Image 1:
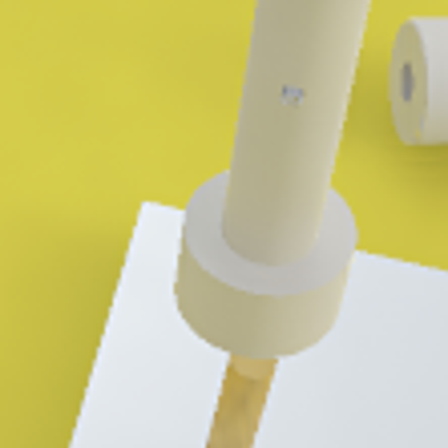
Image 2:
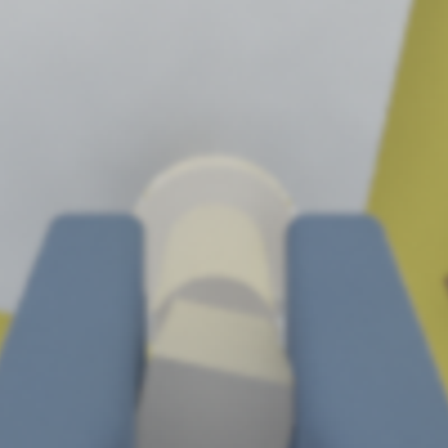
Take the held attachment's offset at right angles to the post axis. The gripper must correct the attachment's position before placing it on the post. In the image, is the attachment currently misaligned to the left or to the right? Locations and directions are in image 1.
To the left
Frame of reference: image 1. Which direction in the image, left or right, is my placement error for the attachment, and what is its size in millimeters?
Left, 1.4 mm
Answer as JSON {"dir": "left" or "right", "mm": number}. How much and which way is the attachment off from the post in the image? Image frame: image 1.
{"dir": "left", "mm": 1.4}
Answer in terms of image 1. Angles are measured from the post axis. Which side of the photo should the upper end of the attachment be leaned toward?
The right.
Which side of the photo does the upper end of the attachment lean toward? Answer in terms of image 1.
The left.
